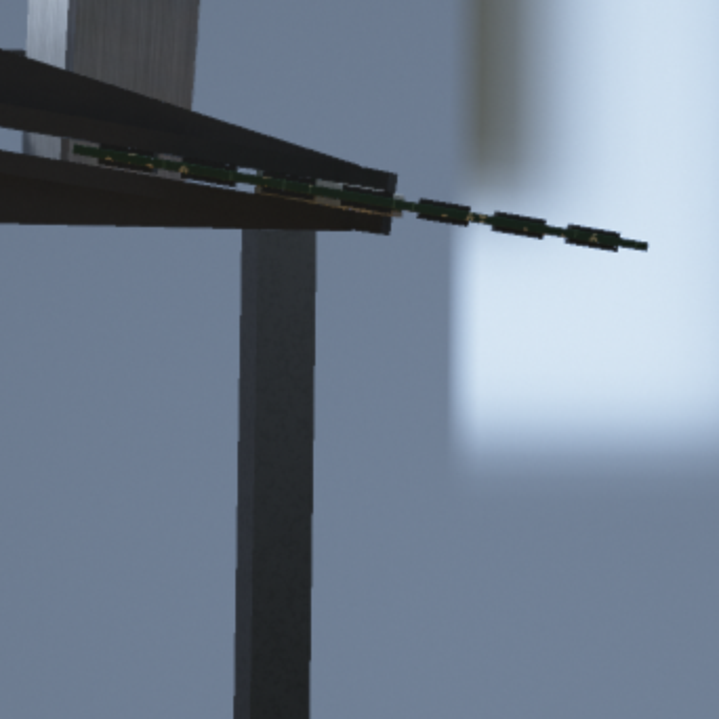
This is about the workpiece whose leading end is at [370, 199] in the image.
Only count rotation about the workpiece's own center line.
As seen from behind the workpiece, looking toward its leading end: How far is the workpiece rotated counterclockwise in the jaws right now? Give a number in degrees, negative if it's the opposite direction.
0
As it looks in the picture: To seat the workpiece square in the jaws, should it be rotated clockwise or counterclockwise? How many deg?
0°
